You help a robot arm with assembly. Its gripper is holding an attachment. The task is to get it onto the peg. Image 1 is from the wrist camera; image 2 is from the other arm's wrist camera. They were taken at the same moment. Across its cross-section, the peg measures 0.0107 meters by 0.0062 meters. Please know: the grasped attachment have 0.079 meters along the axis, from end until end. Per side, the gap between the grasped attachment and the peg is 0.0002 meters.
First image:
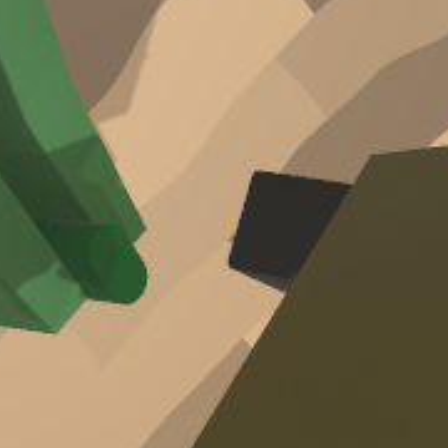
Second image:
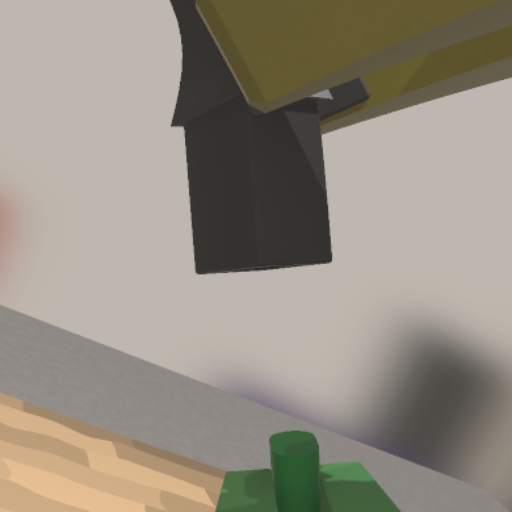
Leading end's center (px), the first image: [276, 237]
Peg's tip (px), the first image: [119, 264]
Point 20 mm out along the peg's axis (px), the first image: [255, 280]
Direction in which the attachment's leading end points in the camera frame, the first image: [-0.91, -0.17, 0.37]
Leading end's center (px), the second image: [261, 268]
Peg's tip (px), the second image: [293, 442]
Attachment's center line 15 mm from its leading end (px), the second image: [251, 145]
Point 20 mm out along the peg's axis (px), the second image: [284, 290]
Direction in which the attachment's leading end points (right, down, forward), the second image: [0.08, 0.99, 0.12]
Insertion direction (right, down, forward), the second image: [0.08, 0.97, 0.21]
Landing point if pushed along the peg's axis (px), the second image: [274, 454]
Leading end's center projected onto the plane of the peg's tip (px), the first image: [116, 222]
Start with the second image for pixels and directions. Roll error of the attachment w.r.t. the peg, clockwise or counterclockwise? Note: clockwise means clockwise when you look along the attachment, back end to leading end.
Counterclockwise
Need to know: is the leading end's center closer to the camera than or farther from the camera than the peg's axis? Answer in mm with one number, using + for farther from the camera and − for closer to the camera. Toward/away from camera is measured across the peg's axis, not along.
-4
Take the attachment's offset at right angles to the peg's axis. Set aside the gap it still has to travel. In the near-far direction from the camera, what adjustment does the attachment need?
Move it farther from the camera.
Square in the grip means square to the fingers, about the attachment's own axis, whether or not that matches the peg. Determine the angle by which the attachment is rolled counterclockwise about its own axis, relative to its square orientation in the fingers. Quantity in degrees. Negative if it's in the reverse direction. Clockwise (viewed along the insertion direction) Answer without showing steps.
+31.2
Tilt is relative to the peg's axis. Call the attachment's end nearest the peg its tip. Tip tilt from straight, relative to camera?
5.6° toward the camera.
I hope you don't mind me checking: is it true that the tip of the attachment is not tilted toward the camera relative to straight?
No
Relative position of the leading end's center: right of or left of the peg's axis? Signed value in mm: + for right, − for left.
-3
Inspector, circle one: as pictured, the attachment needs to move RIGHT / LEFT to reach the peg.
Right
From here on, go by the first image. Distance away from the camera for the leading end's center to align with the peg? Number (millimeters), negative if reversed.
+1
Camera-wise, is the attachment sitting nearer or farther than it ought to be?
nearer
